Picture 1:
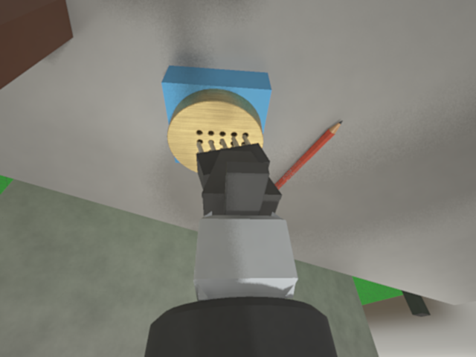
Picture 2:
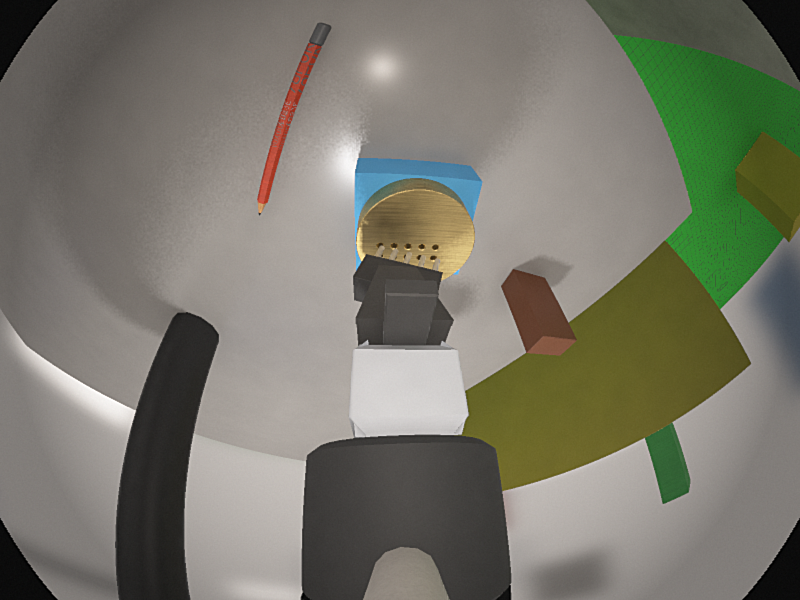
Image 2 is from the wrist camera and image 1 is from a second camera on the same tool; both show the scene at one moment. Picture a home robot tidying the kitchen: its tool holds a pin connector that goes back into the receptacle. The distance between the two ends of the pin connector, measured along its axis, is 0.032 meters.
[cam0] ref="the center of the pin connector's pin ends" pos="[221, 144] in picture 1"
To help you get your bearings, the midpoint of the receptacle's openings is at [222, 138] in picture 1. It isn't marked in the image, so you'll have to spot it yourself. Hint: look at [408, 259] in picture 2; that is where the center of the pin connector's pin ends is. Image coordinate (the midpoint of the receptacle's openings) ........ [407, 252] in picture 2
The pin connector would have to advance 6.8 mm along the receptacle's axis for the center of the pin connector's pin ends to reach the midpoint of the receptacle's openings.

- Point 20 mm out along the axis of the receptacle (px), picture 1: [221, 157]
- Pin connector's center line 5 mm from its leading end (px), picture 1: [223, 149]
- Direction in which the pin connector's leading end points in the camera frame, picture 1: [-0.33, -0.71, 0.62]
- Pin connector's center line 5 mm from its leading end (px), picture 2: [406, 264]
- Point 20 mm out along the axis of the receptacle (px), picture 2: [410, 275]
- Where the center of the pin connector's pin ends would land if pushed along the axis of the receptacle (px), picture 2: [407, 252]
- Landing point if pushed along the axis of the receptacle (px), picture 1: [222, 138]
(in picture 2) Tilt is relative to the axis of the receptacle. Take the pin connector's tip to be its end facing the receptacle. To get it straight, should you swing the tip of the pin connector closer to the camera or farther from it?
closer
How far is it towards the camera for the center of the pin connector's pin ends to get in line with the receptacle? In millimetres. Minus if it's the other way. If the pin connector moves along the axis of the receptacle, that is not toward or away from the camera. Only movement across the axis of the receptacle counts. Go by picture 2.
0.1
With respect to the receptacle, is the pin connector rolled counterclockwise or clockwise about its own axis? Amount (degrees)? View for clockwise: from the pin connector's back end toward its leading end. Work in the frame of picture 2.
0.0°
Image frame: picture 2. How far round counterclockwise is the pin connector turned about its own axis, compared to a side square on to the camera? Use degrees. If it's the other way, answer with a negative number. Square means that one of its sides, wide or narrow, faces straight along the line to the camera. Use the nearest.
11.8
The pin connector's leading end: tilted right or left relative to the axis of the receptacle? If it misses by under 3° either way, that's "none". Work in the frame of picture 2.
Right
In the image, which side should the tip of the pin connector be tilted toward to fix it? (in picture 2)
Left
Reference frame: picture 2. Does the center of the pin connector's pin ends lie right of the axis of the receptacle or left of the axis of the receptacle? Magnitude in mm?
Right, 0.2 mm
